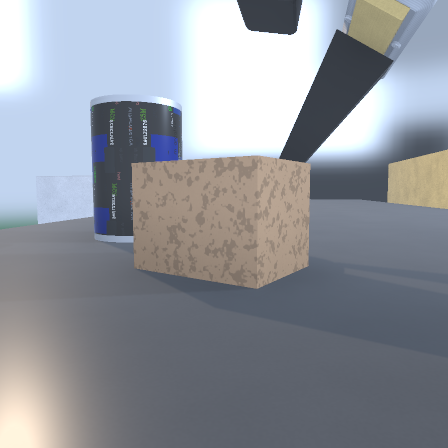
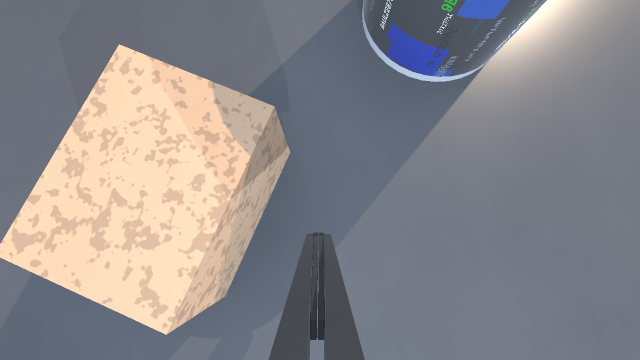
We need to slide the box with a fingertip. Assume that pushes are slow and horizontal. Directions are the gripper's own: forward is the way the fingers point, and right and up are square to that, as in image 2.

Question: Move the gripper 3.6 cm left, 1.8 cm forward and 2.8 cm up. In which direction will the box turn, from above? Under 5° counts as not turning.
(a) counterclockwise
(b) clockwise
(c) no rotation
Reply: a

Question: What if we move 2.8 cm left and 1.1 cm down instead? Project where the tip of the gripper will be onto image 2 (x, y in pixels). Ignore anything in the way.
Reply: (238, 265)

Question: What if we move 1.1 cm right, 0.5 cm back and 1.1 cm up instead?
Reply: (355, 220)
